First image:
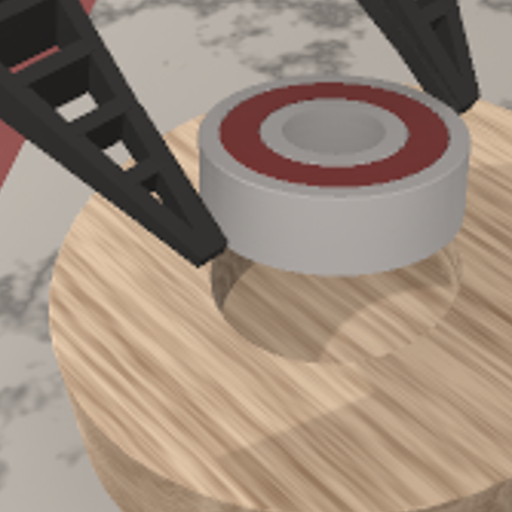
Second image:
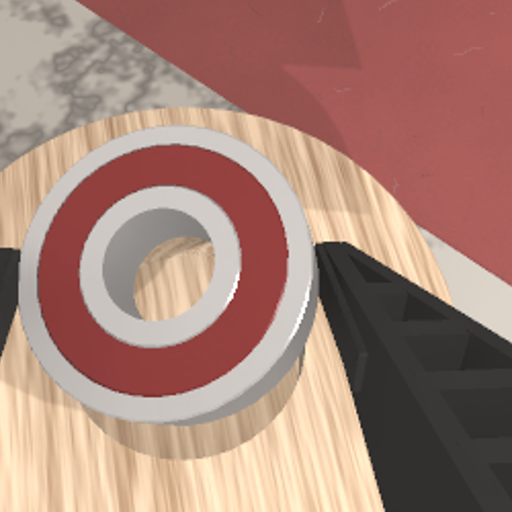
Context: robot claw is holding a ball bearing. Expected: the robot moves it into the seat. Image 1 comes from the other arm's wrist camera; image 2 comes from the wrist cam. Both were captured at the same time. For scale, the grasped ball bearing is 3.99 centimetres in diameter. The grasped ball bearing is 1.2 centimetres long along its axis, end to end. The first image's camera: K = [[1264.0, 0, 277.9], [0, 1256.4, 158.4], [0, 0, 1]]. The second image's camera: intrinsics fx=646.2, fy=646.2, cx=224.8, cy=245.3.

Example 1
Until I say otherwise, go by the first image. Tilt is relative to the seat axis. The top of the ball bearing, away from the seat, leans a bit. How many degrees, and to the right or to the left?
6° to the right
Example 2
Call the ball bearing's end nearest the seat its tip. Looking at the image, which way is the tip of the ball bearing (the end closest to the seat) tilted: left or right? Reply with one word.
left
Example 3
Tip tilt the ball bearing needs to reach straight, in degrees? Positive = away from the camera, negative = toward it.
+12°
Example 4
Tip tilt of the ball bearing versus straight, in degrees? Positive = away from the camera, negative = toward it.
-12°
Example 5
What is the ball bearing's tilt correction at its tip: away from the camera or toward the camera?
The tip needs 12° away from the camera.
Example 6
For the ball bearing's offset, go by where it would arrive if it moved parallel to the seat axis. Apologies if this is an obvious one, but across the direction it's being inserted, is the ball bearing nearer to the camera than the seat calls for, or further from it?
nearer
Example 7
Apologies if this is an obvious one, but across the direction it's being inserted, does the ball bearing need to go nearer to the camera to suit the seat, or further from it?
further
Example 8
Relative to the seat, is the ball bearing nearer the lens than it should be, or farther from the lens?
Nearer
